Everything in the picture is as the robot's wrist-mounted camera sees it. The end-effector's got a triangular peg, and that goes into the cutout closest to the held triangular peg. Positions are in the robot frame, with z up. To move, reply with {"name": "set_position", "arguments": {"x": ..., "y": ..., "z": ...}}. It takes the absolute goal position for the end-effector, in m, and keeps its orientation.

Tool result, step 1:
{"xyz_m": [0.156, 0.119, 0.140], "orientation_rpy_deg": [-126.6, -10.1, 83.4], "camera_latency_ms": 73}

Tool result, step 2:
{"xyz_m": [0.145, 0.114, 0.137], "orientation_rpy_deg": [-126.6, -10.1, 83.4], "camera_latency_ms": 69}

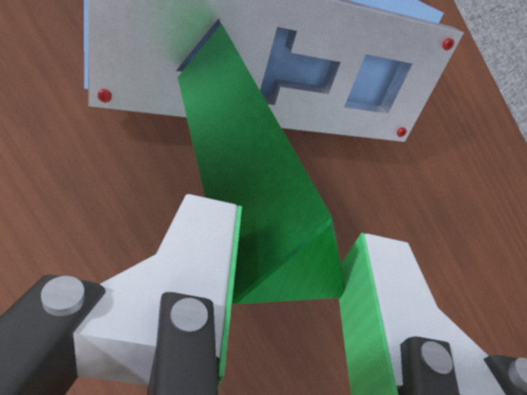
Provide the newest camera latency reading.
69 ms
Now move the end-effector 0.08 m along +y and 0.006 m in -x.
{"name": "set_position", "arguments": {"x": 0.139, "y": 0.194, "z": 0.137}}
